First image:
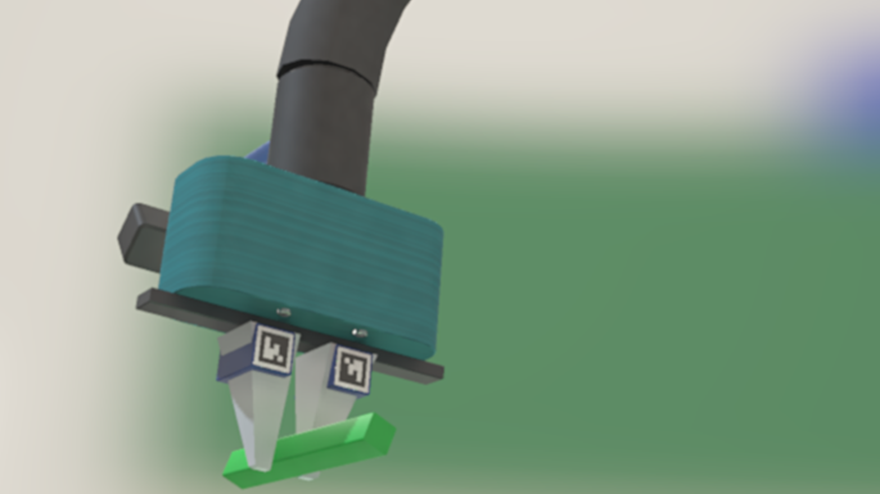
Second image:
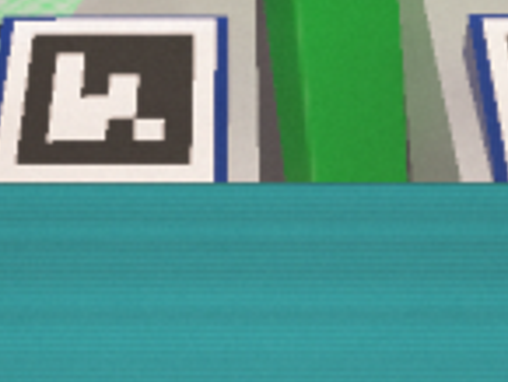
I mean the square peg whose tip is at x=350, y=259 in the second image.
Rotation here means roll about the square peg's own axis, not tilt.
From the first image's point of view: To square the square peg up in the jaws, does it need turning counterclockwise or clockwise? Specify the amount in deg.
19 degrees counterclockwise
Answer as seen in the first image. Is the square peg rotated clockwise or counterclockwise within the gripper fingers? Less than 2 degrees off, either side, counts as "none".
Clockwise
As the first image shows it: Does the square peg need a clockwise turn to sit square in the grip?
No
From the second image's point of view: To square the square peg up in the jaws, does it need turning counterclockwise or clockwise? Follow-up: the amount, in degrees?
19 degrees clockwise
